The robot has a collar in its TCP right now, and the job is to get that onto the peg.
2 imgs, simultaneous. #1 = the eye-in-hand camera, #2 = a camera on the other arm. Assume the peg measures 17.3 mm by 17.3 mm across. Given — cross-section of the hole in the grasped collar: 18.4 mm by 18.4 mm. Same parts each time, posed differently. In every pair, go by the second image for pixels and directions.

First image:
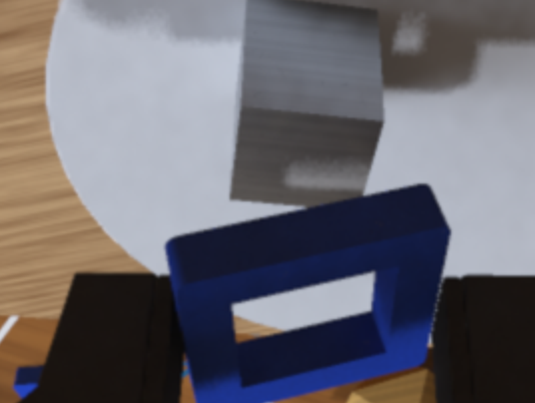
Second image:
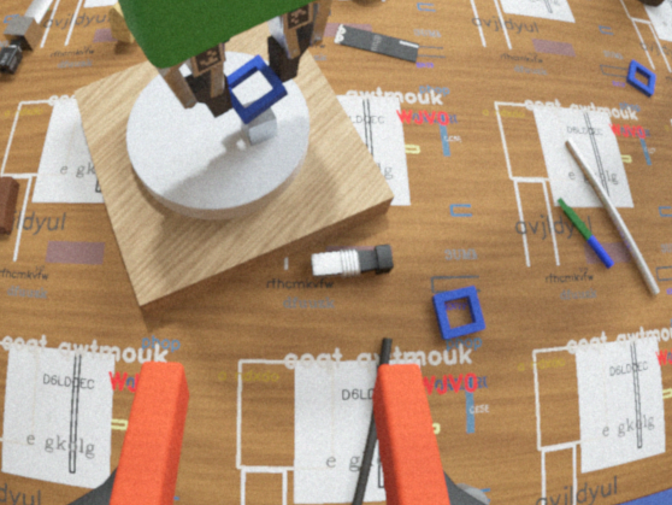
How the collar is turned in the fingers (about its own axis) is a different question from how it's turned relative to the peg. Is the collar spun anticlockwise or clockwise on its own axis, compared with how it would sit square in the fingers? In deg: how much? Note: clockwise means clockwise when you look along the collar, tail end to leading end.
clockwise, 0.1 degrees
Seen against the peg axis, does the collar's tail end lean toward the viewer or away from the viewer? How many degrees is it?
toward, 6.3 degrees
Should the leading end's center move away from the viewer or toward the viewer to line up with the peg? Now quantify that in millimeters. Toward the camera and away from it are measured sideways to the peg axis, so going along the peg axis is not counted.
toward, 2.5 mm
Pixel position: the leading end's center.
[253, 91]

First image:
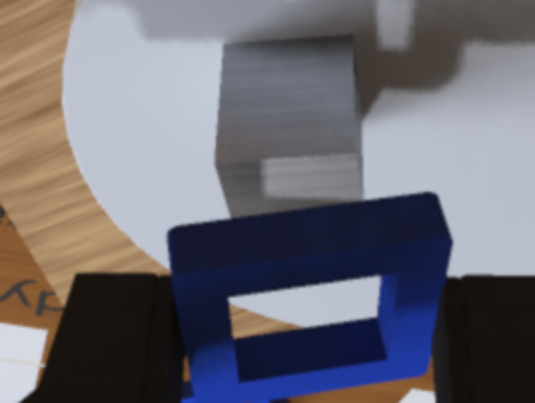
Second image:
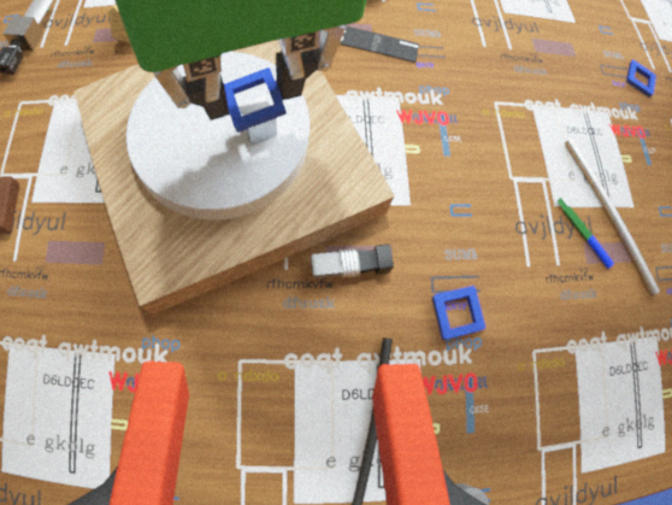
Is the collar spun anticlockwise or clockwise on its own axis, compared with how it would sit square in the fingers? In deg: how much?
anticlockwise, 0.2 degrees
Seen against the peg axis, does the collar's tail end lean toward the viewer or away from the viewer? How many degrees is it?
toward, 3.8 degrees
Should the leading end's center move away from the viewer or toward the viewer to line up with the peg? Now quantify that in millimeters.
away, 2.8 mm
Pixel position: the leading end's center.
[254, 102]

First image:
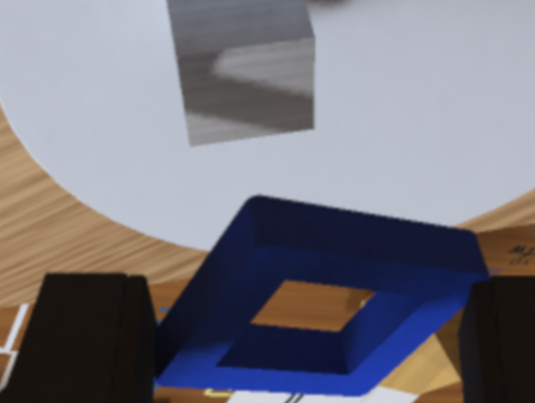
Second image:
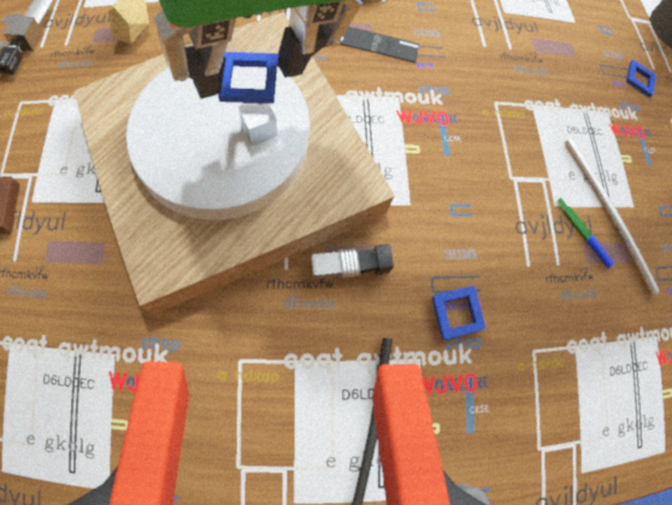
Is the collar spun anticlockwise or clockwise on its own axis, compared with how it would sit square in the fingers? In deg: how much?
clockwise, 27.9 degrees
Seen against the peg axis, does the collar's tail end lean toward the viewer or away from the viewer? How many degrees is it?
0.0 degrees
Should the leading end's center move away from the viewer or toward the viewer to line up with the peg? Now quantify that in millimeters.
toward, 1.5 mm
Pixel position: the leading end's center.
[248, 81]
